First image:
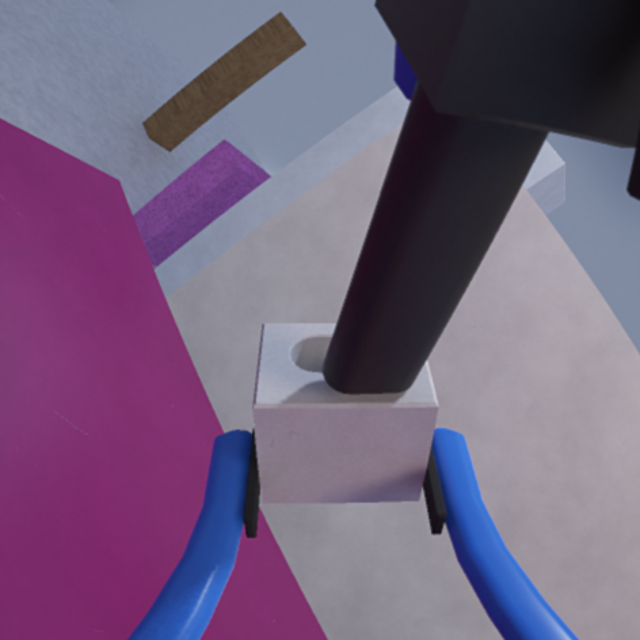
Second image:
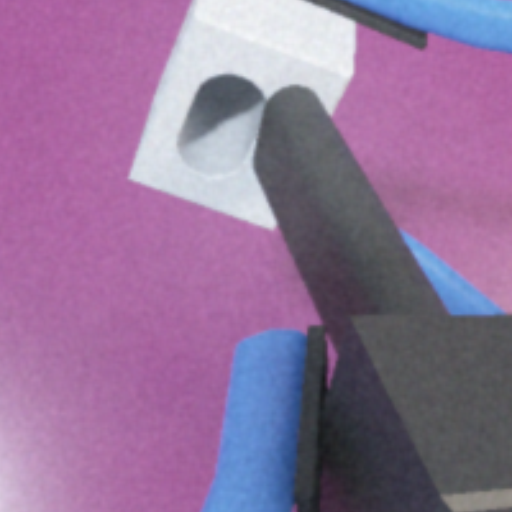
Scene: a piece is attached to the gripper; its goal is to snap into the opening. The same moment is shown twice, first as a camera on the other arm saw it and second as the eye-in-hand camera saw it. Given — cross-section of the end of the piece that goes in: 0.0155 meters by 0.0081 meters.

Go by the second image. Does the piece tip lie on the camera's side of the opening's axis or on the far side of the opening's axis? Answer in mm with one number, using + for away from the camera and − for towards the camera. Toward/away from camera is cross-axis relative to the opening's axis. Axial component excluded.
-2.2
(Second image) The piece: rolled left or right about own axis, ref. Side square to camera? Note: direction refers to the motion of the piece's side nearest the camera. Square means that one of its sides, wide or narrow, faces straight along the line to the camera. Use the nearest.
right
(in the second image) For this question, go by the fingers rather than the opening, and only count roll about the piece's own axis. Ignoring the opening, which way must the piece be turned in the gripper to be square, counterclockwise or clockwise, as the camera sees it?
It must be turned counterclockwise in the gripper.
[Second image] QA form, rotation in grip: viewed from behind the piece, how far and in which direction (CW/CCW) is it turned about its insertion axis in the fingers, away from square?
16° CW
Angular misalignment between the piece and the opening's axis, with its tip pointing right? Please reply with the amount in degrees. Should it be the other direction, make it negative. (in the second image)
-18
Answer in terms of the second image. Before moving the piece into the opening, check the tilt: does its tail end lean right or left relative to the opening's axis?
right
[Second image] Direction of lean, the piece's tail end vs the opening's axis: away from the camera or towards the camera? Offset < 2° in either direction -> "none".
towards
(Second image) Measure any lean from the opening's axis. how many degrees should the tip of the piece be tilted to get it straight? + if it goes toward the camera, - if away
+7°
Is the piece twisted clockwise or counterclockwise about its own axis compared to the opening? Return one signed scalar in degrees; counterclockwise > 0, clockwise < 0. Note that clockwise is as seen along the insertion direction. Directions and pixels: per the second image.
9
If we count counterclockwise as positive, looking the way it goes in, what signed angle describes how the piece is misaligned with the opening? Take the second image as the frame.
9°
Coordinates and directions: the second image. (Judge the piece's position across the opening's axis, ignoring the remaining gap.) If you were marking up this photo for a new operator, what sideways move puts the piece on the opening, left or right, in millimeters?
Left, 8.7 mm
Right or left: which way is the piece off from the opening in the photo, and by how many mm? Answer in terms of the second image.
Right, 8.7 mm
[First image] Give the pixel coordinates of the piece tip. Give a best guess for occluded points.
(367, 375)
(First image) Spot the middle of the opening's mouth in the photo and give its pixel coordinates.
(340, 352)
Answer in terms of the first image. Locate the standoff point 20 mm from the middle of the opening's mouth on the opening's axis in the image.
(344, 249)
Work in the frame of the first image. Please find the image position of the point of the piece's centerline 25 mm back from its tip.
(416, 268)
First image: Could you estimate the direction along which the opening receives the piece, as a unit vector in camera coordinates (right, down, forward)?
[-0.02, 0.81, 0.58]
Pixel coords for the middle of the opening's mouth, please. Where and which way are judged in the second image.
(220, 127)
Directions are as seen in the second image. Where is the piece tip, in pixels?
(284, 131)
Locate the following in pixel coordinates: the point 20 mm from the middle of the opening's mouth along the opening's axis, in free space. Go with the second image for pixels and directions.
(201, 217)
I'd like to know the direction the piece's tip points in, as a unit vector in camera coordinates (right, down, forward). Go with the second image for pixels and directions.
[-0.37, -0.50, 0.78]
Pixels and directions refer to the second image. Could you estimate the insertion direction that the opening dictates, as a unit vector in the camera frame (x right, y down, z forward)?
[-0.05, -0.57, 0.82]
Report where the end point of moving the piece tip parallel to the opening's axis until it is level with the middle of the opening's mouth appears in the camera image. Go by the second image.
(285, 125)
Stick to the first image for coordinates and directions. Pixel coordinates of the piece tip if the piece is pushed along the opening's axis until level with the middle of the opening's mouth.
(367, 383)
